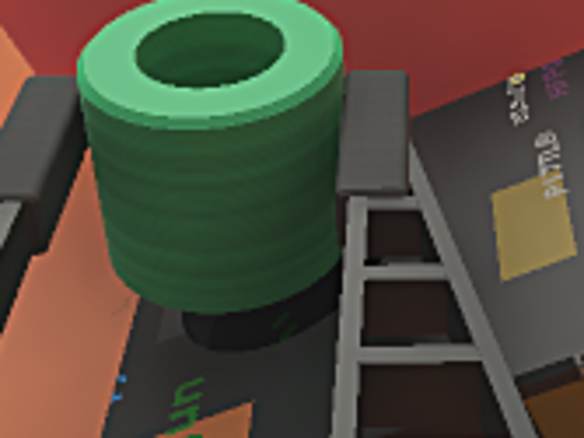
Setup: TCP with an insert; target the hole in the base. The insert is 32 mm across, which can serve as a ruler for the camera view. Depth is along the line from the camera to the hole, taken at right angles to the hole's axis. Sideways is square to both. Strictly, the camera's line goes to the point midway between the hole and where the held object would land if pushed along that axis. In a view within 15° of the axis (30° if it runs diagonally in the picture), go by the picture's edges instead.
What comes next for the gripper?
Swing the insert's upper end 21 degrees to the left and 12 degrees away from the viewer, pivoting on its leading end. Move the insert 3.9 mm to the right and 2.2 mm toward the viewer. Then guide it straight in.
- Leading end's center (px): (231, 228)
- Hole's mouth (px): (287, 259)
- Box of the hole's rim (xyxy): [181, 178, 394, 352]
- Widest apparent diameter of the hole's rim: 243 px
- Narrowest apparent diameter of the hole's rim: 128 px
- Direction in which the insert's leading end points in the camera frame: [0.01, 0.87, 0.50]
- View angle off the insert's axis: 52 degrees
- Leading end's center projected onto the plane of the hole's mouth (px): (258, 269)
